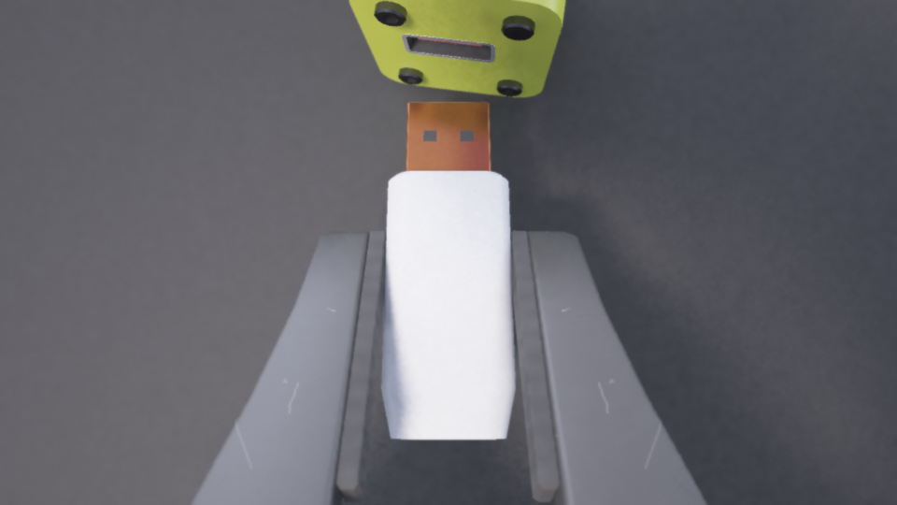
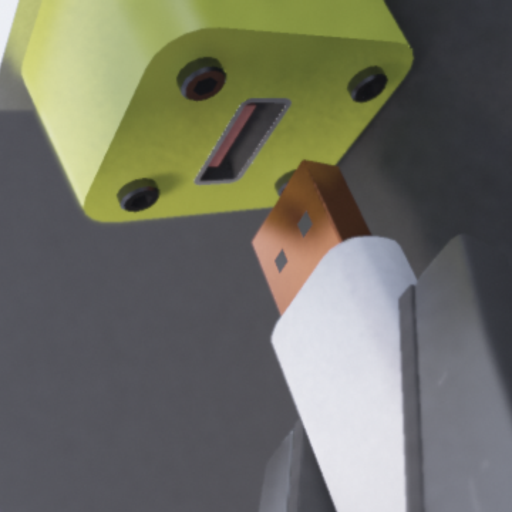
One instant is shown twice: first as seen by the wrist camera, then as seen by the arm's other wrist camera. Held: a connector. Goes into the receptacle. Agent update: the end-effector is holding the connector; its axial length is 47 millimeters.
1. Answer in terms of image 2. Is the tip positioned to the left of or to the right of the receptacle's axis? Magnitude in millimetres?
1.9 mm right
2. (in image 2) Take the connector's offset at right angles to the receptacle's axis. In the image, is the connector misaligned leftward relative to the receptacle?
No
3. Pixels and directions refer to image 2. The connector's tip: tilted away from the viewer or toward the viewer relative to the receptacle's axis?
Away
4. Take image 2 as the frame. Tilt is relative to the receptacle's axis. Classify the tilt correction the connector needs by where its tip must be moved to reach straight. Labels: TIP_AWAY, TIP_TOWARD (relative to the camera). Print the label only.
TIP_TOWARD
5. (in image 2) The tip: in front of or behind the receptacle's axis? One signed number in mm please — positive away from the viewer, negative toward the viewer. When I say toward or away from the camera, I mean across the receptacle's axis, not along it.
0.3
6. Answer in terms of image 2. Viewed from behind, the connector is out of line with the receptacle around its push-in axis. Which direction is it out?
Clockwise
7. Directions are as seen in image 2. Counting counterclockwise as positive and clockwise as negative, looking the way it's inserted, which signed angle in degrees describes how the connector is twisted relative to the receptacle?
-2°
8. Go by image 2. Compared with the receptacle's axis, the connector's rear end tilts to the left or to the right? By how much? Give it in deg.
3° left
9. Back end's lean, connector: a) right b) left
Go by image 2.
b
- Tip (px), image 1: (448, 109)
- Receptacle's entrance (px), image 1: (449, 48)
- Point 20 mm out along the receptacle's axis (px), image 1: (429, 180)
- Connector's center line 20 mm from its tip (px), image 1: (448, 235)
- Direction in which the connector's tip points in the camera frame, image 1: [0.00, -0.96, 0.29]
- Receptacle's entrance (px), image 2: (241, 143)
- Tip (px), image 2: (293, 204)
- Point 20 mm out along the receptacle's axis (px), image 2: (324, 305)
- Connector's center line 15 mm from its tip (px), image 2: (343, 318)
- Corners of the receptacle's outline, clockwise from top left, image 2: (247, 102), (287, 102), (235, 179), (197, 181)
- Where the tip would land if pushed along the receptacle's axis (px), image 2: (258, 136)
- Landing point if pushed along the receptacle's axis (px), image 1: (456, 54)
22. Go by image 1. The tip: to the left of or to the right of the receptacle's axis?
Right
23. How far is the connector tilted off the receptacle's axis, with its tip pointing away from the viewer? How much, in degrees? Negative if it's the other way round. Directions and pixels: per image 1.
14
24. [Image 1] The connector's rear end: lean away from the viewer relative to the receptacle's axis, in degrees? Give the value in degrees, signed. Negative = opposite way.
-14
